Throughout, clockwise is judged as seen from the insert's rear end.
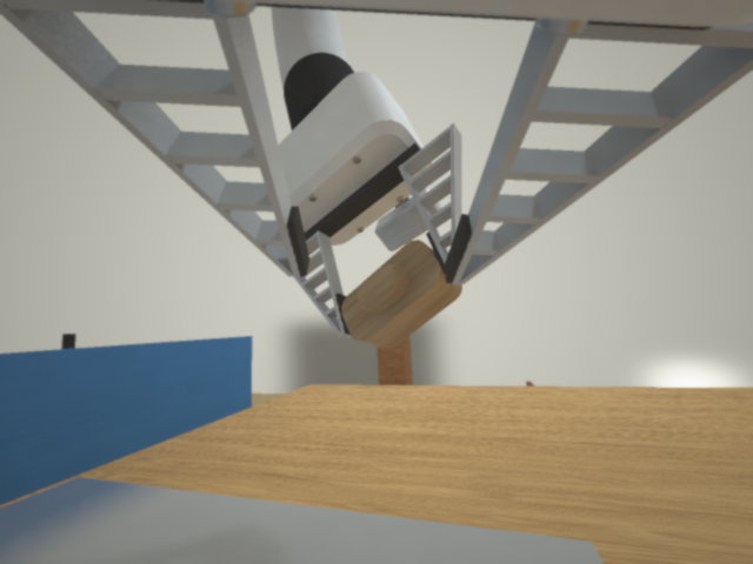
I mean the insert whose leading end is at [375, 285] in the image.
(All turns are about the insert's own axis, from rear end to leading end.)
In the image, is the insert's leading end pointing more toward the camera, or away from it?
Toward
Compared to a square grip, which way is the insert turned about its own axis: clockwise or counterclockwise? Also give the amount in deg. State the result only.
9° clockwise
